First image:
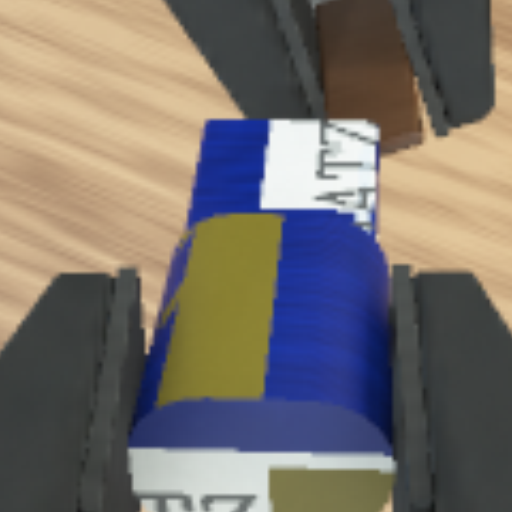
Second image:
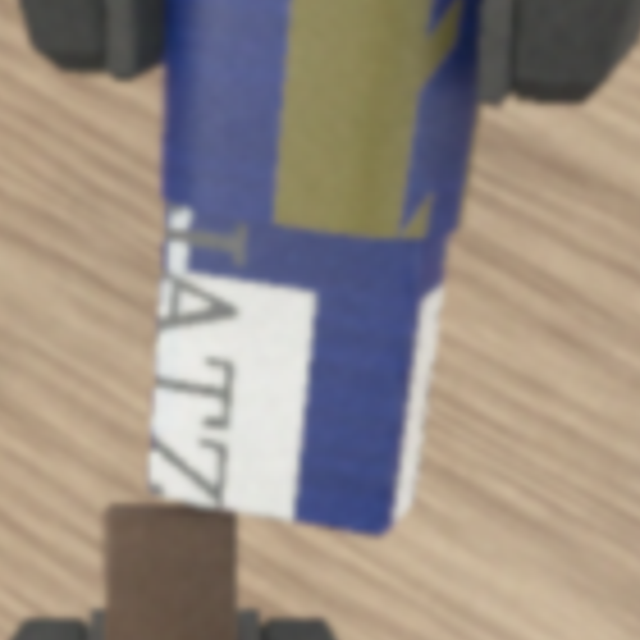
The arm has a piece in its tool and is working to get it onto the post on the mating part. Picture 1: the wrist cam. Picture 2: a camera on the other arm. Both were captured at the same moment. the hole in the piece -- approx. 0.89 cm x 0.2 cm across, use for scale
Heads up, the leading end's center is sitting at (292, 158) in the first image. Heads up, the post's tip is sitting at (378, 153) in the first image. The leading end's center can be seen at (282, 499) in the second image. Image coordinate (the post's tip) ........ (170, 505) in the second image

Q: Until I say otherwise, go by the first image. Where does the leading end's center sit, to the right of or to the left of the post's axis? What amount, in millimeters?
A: Left, 7 mm
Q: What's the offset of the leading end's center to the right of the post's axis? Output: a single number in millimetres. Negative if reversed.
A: -7
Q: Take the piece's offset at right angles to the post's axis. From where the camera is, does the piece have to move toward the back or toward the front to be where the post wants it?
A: back
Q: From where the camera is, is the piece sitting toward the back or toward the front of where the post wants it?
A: front
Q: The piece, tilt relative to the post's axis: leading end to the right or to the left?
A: Right
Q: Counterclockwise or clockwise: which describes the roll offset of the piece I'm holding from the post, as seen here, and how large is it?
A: Clockwise, 19°.
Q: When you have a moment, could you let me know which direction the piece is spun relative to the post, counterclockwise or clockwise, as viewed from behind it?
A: Clockwise
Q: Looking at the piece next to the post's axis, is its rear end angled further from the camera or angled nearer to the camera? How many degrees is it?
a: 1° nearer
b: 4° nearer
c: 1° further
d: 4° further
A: b
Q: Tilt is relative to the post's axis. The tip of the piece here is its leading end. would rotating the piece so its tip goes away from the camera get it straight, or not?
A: no
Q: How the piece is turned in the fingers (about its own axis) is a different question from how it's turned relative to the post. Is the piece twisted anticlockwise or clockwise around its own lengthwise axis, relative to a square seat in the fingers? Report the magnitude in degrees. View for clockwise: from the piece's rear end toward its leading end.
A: 0°
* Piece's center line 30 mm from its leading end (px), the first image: (268, 391)
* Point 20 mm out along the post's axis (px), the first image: (399, 308)
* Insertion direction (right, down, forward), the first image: [-0.07, -0.71, 0.70]
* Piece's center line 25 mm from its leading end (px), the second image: (326, 46)
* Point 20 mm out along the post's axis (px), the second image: (165, 158)
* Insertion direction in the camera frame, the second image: [0.00, 0.92, 0.39]
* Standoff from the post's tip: 1 mm
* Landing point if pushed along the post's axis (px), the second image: (282, 516)
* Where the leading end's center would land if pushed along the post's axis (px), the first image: (292, 150)
